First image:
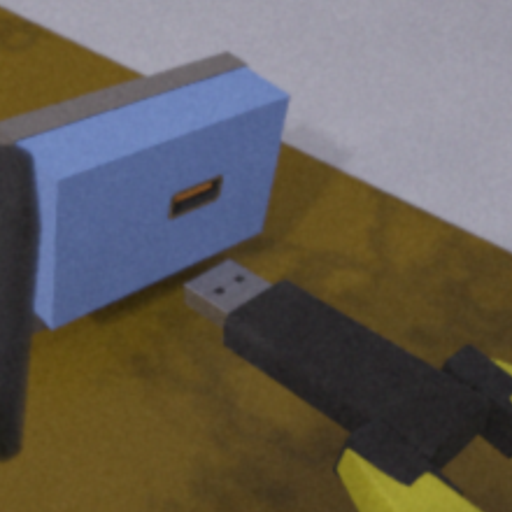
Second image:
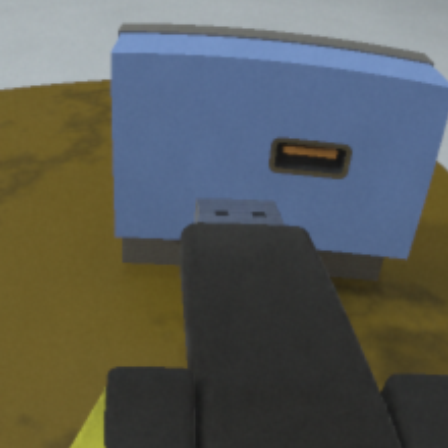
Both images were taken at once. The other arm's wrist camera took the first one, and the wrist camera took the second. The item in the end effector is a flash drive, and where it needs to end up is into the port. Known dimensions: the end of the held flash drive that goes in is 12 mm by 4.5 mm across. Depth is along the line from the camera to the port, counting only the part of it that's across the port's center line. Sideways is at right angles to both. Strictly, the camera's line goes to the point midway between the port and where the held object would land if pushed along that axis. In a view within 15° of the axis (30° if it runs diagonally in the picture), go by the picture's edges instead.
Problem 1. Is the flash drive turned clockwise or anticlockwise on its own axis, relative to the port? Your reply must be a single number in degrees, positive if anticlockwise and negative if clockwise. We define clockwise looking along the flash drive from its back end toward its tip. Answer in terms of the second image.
0
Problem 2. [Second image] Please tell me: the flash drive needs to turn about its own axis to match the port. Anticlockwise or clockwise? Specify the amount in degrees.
0°
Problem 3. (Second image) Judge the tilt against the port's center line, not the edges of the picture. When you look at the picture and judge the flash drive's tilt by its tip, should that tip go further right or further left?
The tip should go further right.
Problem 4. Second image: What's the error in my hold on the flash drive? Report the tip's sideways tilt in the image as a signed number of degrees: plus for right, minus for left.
-6°
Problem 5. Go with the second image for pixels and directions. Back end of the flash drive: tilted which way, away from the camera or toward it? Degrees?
Toward the camera, 5°
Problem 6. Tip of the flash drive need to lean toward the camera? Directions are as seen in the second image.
Yes
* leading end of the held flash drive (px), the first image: (206, 280)
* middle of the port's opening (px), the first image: (196, 197)
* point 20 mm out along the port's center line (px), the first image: (262, 250)
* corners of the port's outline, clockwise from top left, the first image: (173, 196), (220, 177), (216, 197), (171, 216)
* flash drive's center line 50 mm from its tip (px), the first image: (440, 429)
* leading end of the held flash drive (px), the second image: (234, 212)
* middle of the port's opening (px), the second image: (310, 158)
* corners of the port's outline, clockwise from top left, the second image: (277, 142), (347, 149), (342, 174), (273, 167)
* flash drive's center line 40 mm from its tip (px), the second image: (279, 380)
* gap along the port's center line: 19.9 mm
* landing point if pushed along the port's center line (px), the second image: (230, 156)
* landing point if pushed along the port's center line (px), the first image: (141, 223)
